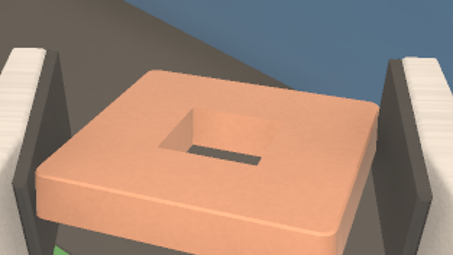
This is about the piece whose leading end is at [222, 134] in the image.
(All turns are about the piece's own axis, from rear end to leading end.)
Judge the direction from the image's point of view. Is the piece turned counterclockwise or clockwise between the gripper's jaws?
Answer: clockwise
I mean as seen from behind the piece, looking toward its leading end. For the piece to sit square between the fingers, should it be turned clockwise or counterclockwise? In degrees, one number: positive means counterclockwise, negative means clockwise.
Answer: -18.0
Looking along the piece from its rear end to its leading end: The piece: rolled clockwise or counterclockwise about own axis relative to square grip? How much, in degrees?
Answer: counterclockwise, 18.0°
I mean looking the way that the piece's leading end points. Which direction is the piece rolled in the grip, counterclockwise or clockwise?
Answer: counterclockwise
